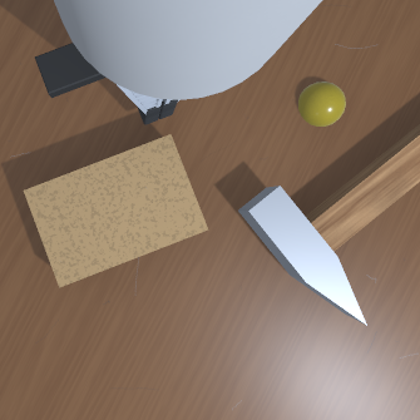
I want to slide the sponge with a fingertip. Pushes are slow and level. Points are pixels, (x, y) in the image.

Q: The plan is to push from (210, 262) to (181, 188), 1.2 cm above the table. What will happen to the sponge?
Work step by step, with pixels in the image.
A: In the image, it goes mostly up.
The center of mass is at (116, 209).
The push's line passes right of the center of mass.
Pushing up, right of the center of mass, turns it counterclockwise.
Answer: It slides, and turns counterclockwise by about 30° (seen from above).
